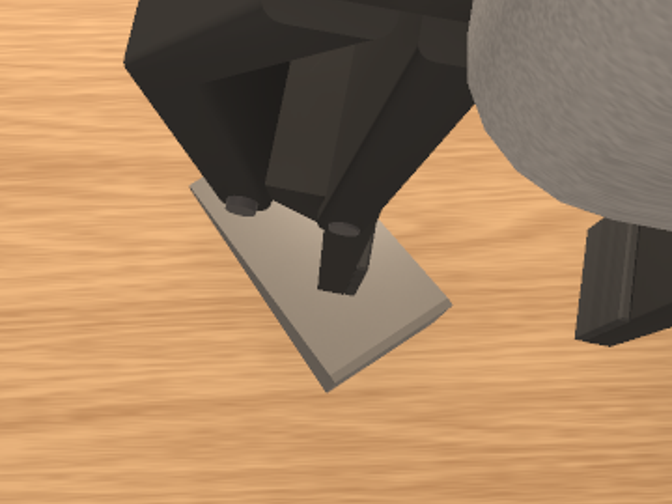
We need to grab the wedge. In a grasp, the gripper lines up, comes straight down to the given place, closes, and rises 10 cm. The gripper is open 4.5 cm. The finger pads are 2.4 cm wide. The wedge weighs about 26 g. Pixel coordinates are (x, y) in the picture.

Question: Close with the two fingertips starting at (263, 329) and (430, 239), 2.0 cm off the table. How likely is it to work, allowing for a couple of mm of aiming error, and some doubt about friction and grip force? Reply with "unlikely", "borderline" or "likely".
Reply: borderline
